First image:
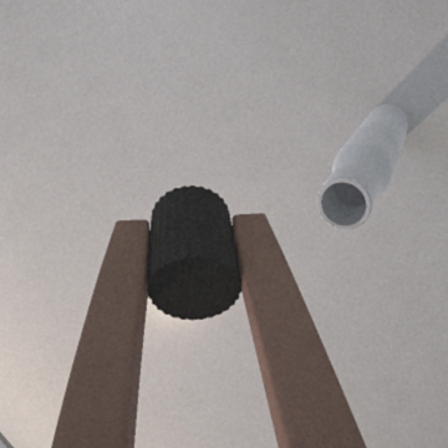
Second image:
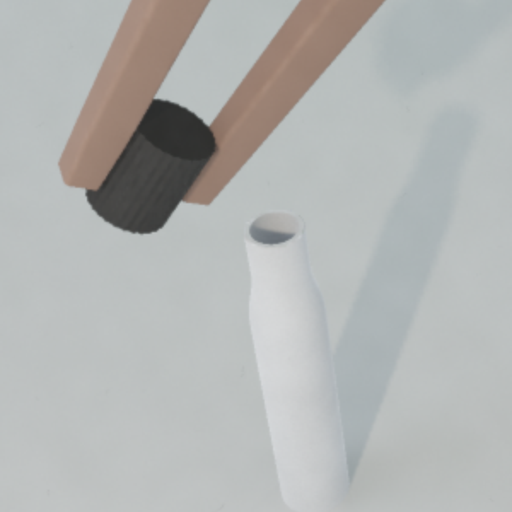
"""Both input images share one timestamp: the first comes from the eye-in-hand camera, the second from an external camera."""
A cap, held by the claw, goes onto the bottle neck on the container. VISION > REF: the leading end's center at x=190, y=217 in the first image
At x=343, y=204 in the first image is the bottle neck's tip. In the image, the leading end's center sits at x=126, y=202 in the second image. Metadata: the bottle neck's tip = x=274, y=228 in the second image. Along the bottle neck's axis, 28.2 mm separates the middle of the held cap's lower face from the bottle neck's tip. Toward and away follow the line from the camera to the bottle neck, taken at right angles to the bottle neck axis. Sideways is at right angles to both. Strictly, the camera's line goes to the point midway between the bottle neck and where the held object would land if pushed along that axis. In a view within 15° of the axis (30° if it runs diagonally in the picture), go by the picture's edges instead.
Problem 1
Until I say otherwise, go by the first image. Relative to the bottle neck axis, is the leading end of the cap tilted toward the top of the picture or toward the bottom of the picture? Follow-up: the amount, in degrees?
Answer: 12° up

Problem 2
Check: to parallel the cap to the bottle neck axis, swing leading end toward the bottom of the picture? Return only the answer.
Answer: yes

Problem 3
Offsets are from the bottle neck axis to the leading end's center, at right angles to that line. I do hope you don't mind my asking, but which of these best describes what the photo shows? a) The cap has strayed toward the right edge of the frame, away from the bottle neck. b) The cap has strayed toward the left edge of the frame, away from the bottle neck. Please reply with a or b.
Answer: b

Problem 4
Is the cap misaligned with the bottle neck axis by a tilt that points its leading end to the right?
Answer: no

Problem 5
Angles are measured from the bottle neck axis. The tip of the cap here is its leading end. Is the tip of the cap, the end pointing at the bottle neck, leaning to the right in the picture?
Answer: No
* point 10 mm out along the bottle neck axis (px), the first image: x=336, y=216
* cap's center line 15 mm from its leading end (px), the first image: x=192, y=251
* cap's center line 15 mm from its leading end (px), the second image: x=150, y=166
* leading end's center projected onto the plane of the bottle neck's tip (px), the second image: x=144, y=275
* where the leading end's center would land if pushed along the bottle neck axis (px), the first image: x=231, y=187

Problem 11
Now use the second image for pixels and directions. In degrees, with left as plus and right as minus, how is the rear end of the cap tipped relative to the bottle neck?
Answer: -34°

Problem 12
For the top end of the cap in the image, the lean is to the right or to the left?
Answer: right
